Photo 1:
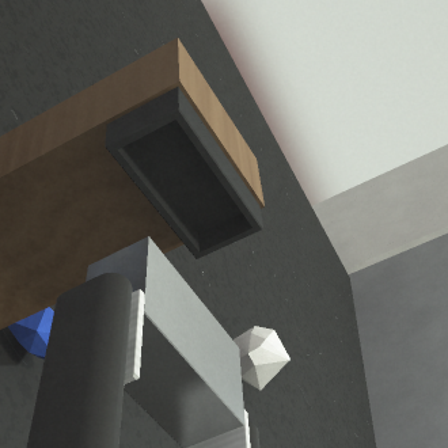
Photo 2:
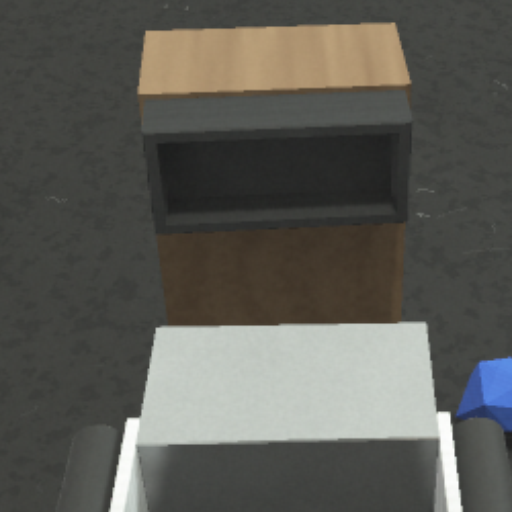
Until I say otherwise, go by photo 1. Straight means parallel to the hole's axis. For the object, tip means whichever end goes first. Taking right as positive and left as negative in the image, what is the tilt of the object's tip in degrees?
2°

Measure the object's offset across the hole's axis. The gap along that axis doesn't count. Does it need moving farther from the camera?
No.

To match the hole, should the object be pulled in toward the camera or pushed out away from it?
Pulled in

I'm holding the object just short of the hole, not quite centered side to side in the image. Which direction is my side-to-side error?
Leftward.

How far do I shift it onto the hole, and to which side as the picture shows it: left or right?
6 mm to the right

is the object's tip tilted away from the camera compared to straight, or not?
yes

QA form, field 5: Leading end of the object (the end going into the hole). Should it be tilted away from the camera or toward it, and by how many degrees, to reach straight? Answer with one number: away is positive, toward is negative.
-4°

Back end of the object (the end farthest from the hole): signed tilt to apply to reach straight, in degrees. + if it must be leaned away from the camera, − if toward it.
4°
